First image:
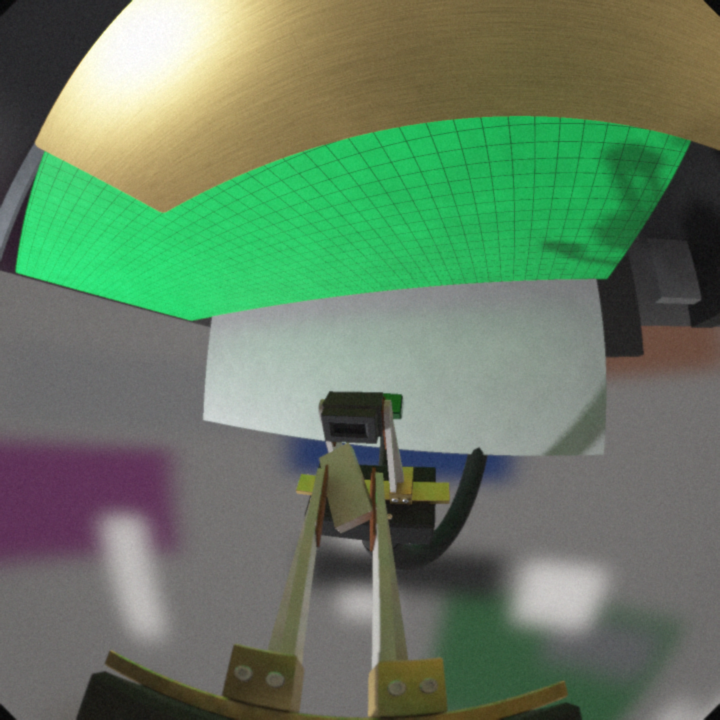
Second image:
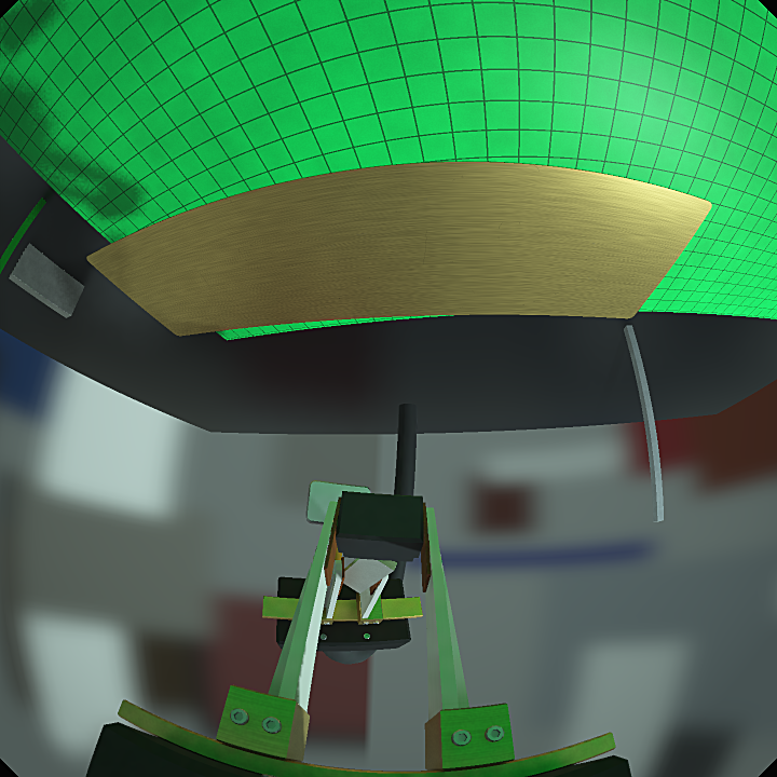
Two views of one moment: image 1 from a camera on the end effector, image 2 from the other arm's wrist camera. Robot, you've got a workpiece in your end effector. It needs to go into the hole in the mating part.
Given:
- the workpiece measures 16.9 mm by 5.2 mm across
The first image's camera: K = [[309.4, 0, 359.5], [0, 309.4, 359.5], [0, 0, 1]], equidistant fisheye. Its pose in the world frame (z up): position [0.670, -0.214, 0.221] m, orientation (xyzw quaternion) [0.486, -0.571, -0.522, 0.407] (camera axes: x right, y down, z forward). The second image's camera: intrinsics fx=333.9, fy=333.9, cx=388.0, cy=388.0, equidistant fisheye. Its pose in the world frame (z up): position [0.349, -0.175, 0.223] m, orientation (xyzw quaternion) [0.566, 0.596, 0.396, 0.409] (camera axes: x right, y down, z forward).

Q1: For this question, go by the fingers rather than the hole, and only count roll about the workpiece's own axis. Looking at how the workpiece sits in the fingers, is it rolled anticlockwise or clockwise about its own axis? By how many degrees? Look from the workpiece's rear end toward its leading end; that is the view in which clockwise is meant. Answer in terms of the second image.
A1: Anticlockwise, 31 deg

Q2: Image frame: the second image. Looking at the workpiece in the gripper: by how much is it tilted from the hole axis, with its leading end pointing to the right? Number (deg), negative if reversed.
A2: 24

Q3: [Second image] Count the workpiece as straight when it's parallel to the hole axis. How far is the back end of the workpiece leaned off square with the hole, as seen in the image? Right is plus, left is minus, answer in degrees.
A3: -24°

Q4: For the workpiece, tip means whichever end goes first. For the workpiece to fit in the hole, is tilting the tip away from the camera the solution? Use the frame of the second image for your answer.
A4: No

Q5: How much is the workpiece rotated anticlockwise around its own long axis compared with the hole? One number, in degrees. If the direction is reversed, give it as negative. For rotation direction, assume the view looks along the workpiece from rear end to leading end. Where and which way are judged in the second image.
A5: 22

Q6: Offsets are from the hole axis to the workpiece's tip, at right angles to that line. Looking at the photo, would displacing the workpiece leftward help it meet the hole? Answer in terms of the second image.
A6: Yes

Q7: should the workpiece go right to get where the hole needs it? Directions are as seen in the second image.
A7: no
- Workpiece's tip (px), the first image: [336, 453]
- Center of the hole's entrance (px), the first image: [348, 430]
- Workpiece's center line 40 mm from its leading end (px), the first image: [354, 516]
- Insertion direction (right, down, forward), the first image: [0.18, -0.38, 0.90]
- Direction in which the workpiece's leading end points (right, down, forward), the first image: [-0.24, -0.41, 0.88]
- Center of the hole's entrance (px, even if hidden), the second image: [379, 541]
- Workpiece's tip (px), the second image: [382, 558]
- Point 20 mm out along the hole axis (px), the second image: [378, 557]
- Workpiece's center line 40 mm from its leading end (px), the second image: [352, 581]
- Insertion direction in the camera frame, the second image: [0.05, -0.77, -0.63]
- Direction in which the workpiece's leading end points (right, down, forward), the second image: [0.46, -0.72, -0.52]
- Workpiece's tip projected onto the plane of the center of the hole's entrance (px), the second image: [383, 542]
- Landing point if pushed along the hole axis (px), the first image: [345, 430]
